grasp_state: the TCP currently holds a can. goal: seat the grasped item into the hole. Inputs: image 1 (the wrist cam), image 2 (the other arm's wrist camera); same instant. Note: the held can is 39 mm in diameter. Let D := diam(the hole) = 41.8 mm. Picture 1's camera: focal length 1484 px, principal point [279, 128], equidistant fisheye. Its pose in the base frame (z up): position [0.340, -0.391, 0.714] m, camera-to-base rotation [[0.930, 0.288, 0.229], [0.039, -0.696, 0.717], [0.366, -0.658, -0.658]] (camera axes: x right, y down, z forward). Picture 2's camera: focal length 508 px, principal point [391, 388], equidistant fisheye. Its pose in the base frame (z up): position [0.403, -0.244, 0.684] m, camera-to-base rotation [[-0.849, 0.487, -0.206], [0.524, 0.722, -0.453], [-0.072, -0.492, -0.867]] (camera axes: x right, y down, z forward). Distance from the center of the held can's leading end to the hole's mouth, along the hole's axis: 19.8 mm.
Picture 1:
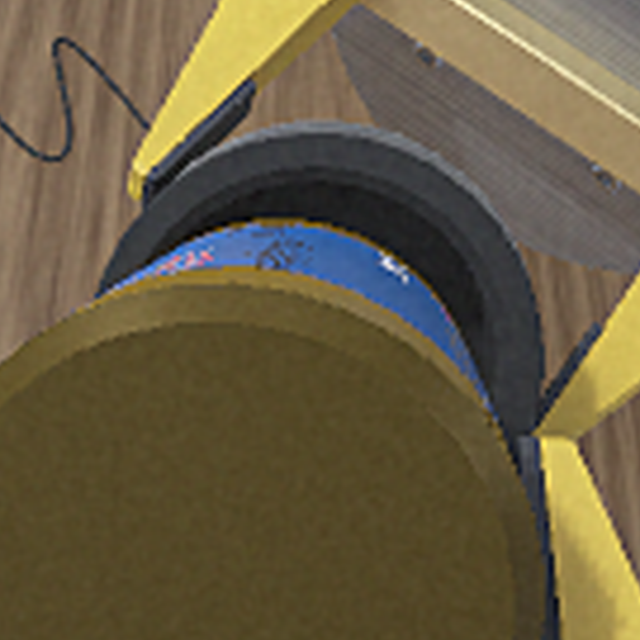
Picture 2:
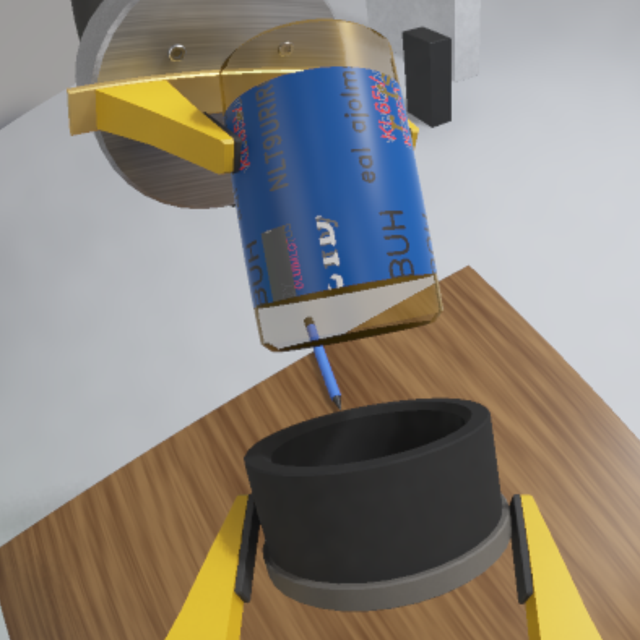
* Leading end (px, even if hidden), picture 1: [282, 410]
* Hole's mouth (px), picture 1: [313, 364]
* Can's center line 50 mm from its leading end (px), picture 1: [237, 548]
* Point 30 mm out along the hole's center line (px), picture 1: [300, 415]
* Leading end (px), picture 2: [353, 335]
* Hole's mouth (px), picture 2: [365, 429]
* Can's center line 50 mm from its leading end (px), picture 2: [313, 113]
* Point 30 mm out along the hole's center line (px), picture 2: [338, 288]
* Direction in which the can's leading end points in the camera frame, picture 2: [0.18, 0.97, 0.17]
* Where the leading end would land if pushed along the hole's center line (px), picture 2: [370, 425]
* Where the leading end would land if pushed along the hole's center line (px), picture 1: [293, 378]
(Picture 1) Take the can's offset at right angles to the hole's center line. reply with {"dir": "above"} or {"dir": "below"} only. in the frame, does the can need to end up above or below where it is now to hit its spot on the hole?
{"dir": "above"}
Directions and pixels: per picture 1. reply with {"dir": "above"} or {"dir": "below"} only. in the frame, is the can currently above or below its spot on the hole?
{"dir": "below"}
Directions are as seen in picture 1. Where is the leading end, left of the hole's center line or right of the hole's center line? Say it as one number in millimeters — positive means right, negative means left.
-2.3
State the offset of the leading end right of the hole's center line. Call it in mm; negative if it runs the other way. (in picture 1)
-2.3
